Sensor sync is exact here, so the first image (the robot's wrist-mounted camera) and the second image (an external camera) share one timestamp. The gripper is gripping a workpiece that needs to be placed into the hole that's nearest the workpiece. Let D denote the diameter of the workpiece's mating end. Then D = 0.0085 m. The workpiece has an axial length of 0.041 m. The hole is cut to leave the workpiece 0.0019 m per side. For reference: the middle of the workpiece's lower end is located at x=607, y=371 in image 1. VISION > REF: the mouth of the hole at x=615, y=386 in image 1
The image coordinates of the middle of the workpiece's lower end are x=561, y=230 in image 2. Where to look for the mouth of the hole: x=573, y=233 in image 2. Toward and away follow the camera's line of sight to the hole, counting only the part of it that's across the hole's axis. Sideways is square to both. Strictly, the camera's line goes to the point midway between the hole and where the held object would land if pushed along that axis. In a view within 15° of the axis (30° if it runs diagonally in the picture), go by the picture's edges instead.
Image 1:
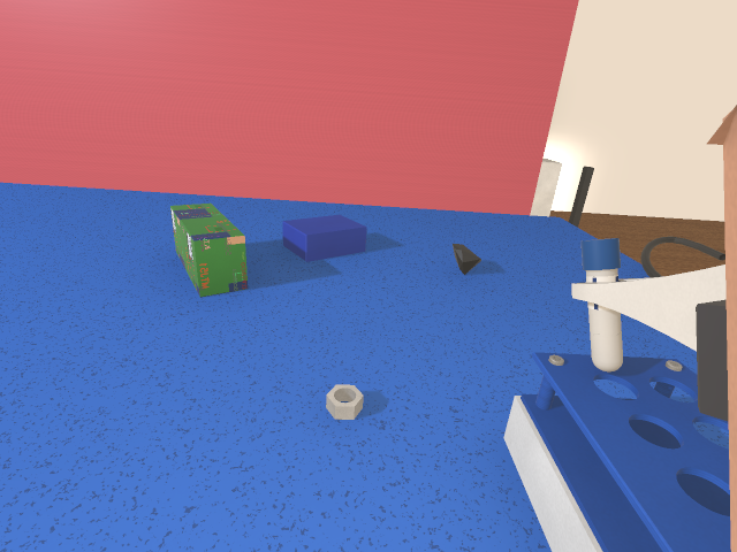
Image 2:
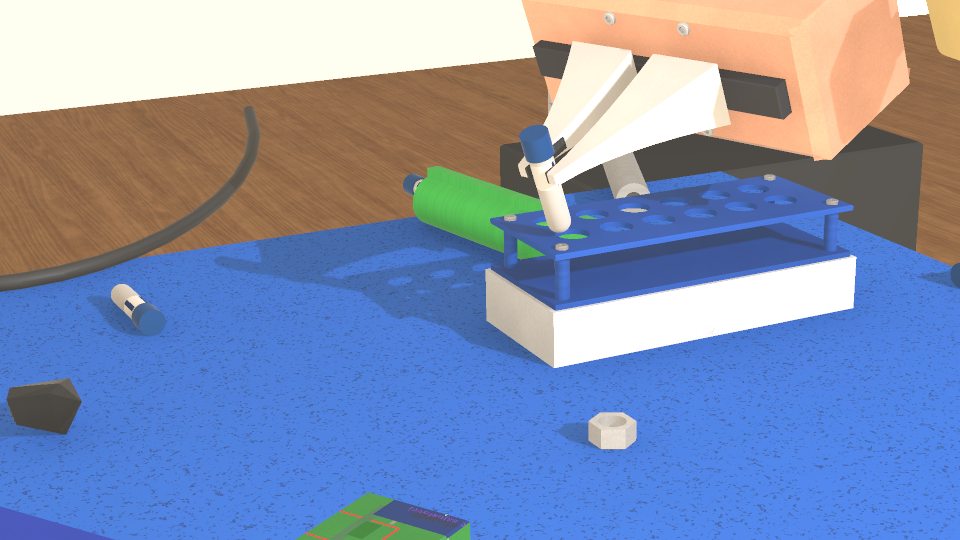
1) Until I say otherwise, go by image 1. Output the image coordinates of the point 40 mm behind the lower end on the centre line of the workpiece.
x=599, y=242
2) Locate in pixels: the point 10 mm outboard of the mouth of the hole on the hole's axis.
x=626, y=358
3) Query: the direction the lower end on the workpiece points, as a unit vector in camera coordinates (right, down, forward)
[0.10, 0.99, 0.05]
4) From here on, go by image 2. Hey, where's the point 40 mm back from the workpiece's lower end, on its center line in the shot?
x=534, y=135
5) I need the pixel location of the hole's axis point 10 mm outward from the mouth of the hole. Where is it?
x=573, y=206
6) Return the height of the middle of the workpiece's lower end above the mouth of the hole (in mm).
2.1 mm
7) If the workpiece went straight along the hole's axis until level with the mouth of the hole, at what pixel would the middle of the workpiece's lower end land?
x=561, y=236
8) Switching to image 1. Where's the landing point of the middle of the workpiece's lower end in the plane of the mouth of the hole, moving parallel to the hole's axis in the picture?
x=605, y=376
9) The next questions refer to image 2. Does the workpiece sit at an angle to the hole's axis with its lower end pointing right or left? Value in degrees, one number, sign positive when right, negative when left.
13
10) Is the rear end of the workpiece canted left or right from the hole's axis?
Left
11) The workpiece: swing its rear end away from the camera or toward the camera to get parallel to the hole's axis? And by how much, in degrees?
Away, 18°
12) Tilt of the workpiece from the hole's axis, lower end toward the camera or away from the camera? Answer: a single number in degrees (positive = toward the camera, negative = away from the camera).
-18
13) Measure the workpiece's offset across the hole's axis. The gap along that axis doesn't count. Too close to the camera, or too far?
Too close.
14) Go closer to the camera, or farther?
Farther.
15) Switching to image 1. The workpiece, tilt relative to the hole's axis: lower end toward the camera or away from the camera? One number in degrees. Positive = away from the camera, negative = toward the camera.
-10
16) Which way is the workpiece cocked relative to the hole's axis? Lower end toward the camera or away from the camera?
Toward
